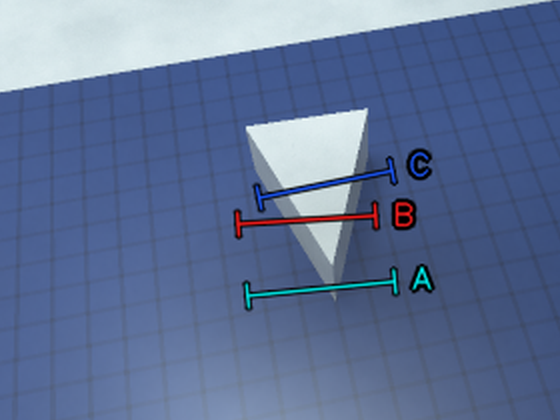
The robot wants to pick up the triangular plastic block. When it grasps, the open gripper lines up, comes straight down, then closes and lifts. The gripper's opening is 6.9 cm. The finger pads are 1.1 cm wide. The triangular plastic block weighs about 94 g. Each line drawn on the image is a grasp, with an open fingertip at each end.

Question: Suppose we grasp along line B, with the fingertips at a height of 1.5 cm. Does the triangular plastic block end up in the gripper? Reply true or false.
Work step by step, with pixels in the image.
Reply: Open fingertips: [238, 224] and [375, 215]
Way in: clear.
The fingers overlap it by 2.4 cm from their tips.
Width at the pads: 3.1 cm
Once gripped, the pads press on it about 20° from head-on.
Weight: about 94 g
Center of mass: [317, 185], 1.8 cm horizontally from the middle of where it's gripped
The pads can hold that.
Answer: true
